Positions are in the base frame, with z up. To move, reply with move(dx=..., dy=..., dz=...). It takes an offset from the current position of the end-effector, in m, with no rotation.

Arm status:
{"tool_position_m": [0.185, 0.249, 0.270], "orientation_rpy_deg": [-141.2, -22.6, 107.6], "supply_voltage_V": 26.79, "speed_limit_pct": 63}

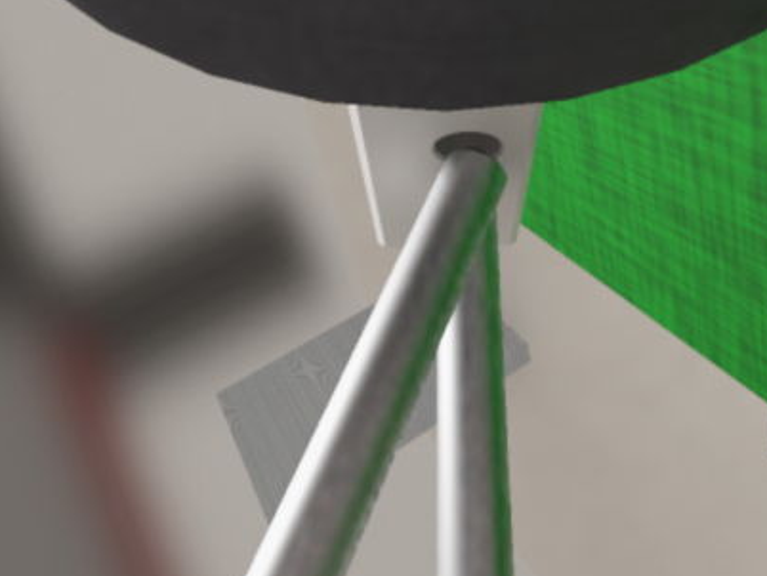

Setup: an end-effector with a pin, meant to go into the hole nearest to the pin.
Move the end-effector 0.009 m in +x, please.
move(dx=0.009, dy=0.000, dz=0.000)
